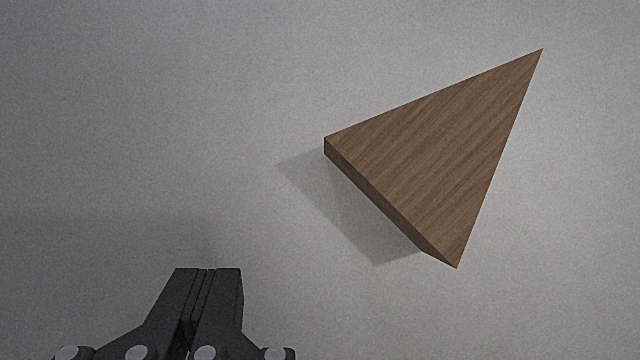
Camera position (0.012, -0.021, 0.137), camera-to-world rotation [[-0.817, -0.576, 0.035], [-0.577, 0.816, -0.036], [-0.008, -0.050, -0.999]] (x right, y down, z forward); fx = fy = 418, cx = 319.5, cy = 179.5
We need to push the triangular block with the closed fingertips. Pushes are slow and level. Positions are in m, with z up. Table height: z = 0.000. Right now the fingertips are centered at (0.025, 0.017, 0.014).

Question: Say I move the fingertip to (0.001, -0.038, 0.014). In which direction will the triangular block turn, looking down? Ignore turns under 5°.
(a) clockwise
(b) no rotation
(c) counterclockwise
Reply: b

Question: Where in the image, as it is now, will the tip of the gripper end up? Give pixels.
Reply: (387, 177)

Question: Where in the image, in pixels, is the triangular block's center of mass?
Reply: (423, 157)

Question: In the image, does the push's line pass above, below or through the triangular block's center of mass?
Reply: Through it
